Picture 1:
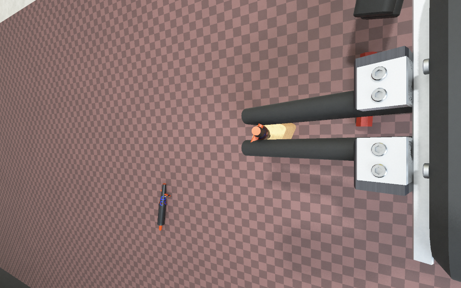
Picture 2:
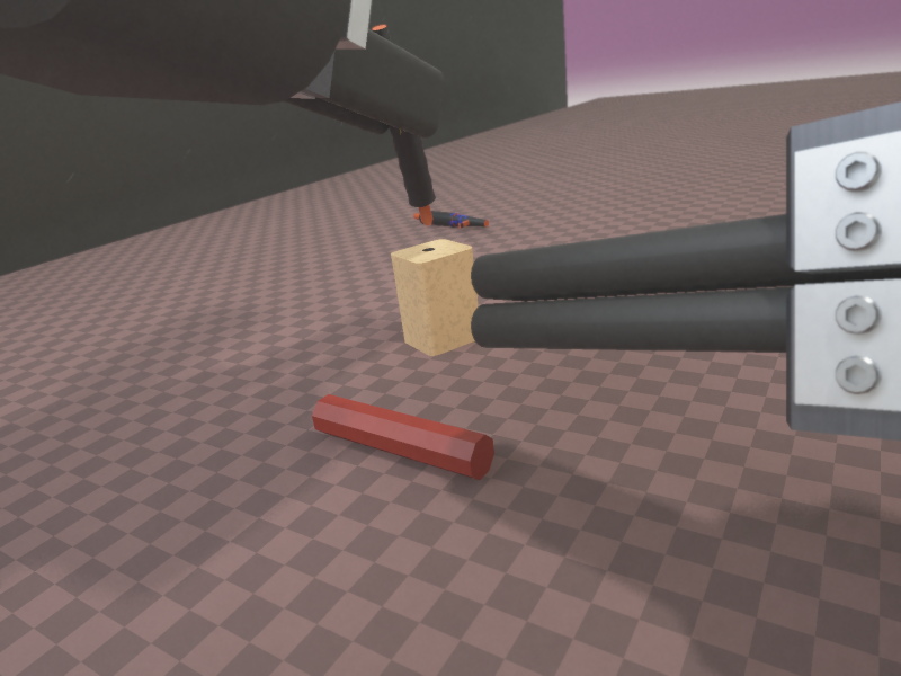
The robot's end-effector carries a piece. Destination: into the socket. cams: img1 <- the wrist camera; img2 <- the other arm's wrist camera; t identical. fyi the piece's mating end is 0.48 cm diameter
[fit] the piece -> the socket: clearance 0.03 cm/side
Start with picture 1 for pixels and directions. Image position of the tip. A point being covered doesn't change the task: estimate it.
[264, 134]
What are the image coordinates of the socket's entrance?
[267, 135]
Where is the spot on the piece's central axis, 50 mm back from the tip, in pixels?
[259, 132]
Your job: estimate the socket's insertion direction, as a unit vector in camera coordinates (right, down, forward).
[0.47, -0.11, 0.88]
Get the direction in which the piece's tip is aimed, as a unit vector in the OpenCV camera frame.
[0.19, -0.02, 0.98]
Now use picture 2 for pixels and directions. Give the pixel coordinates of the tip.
[428, 224]
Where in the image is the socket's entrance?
[428, 249]
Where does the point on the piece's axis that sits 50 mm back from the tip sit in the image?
[398, 105]
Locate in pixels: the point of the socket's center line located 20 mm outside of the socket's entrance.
[422, 202]
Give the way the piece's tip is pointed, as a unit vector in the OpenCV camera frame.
[0.19, 0.74, 0.64]
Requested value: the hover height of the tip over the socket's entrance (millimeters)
11.1 mm
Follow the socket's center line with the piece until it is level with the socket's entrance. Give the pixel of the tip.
[431, 250]
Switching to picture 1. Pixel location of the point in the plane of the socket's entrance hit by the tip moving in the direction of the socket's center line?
[268, 133]
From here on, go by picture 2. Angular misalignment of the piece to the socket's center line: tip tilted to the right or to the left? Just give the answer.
Right
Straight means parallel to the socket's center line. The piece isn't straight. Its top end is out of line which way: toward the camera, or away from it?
toward
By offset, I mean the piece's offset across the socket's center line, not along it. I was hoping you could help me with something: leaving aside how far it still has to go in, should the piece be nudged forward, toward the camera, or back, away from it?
back
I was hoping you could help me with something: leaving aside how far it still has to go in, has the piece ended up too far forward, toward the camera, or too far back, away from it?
forward
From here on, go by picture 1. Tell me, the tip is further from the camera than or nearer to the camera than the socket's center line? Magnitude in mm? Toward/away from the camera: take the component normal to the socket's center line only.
Nearer, 1.2 mm
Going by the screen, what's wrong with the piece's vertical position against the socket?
It's high
